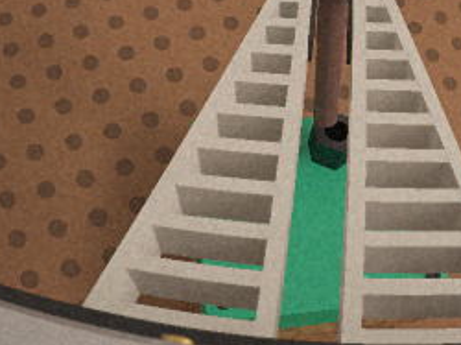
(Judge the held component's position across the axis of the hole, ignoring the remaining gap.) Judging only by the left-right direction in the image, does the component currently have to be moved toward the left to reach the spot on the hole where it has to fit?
No
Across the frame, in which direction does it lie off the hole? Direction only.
left
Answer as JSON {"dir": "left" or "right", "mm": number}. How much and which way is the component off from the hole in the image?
{"dir": "left", "mm": 5.3}
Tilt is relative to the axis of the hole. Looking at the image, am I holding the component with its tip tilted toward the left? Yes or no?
No
